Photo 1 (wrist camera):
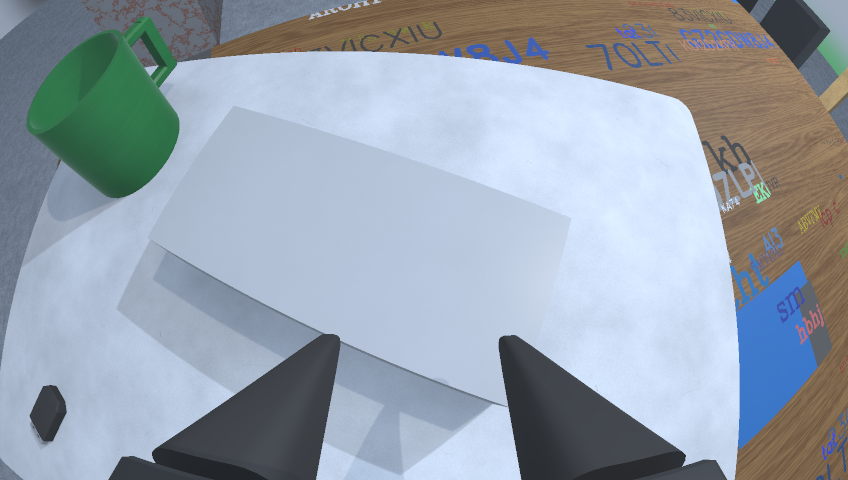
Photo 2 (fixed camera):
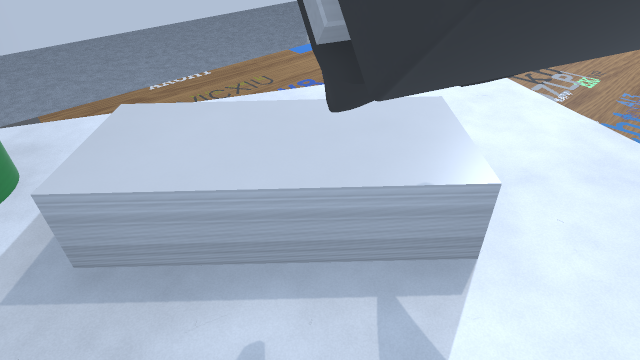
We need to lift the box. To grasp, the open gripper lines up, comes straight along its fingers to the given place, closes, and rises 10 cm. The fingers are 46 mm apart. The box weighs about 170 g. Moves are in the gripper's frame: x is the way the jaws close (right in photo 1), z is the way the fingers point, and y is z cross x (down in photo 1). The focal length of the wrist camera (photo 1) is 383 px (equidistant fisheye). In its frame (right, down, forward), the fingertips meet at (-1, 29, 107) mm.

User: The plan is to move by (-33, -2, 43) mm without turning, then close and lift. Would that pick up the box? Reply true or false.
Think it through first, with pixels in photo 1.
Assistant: Open fingertips: (280, 265) and (394, 267)
Their height above the table: 49 mm
Way in: clear.
Between the pads: nothing. They close 6 mm short of it.
Answer: false

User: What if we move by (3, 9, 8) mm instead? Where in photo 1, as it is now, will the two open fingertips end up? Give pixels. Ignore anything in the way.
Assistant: (356, 346) and (499, 346)

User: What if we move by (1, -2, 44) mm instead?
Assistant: (364, 265) and (483, 266)

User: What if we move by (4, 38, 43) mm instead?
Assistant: (376, 347) and (481, 347)

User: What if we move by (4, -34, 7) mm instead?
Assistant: (347, 221) and (520, 223)
